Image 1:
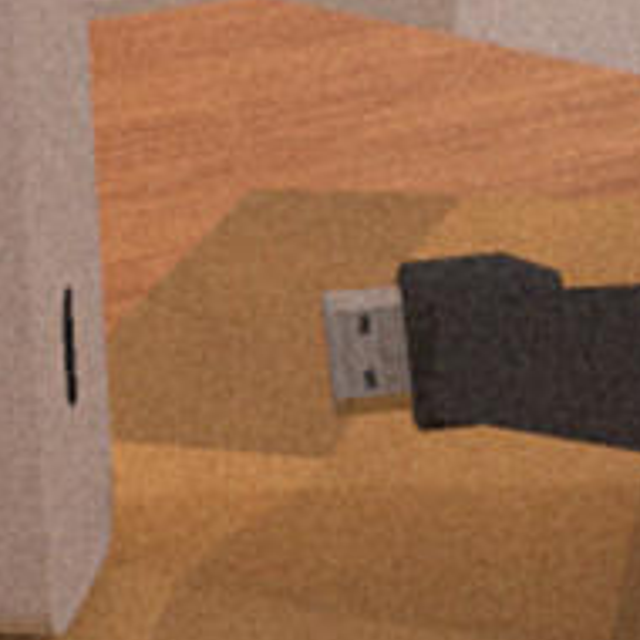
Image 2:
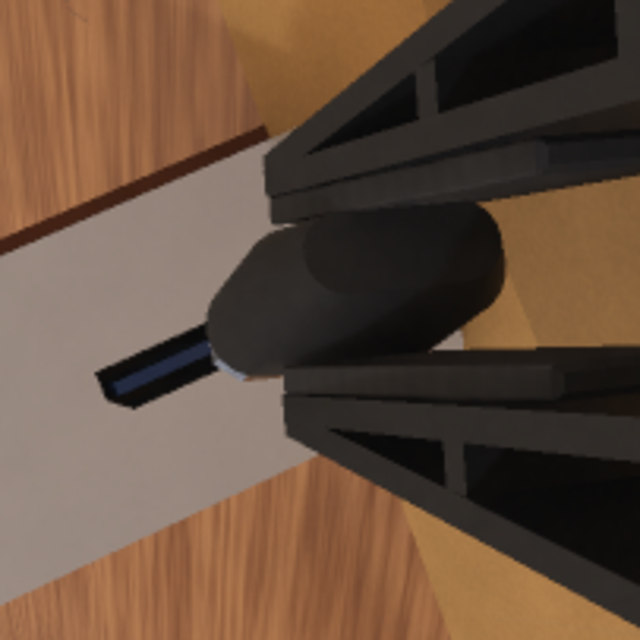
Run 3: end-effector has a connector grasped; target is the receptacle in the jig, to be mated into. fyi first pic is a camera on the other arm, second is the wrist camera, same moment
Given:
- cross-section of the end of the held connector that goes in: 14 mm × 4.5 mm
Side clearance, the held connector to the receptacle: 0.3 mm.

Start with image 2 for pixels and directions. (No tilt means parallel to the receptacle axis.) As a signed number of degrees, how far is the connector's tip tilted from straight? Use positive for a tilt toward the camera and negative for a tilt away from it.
-6°
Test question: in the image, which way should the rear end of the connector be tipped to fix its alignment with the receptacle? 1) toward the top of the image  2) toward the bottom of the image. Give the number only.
2
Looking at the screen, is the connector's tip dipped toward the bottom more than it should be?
Yes
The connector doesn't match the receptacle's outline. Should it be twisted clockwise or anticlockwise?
anticlockwise
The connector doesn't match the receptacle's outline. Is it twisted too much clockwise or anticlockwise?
clockwise
